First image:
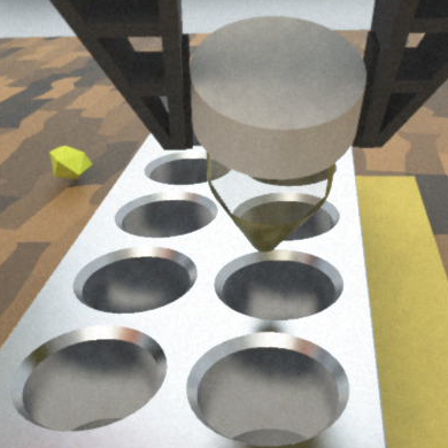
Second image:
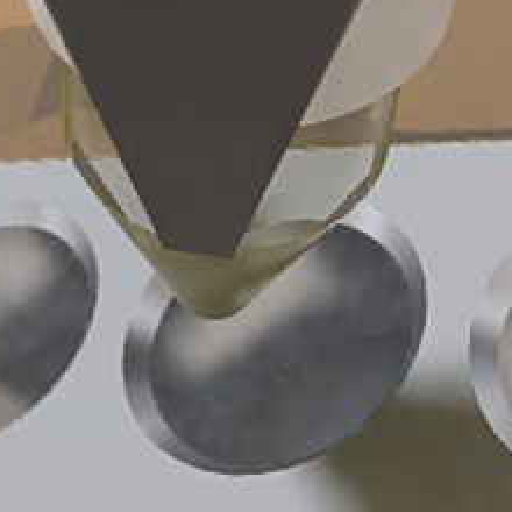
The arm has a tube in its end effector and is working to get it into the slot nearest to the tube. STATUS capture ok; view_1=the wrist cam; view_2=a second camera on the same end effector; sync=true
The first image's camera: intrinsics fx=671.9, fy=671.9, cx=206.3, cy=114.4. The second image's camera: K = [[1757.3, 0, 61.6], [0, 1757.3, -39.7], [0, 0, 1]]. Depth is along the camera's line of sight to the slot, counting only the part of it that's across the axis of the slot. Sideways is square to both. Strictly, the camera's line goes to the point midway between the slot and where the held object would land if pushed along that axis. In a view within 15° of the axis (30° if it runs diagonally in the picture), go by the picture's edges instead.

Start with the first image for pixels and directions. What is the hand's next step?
Tilt the tube's rear end 4 degrees left and 26 degrees to the far side, pivoting on its bottom. Move the tube 2.9 mm right and 0.7 mm to the near side. Then slide it straight in.
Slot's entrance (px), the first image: (278, 281)
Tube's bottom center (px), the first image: (264, 240)
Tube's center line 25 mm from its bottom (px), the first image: (269, 170)
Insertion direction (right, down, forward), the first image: [0.06, 0.95, 0.31]
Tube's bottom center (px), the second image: (212, 289)
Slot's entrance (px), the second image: (269, 325)
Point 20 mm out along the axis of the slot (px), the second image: (183, 203)
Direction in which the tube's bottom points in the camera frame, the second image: [0.01, 0.72, 0.69]
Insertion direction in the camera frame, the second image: [0.45, 0.66, 0.60]
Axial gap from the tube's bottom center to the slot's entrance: 10.8 mm
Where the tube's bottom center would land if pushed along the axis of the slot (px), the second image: (258, 352)
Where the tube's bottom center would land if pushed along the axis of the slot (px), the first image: (265, 280)
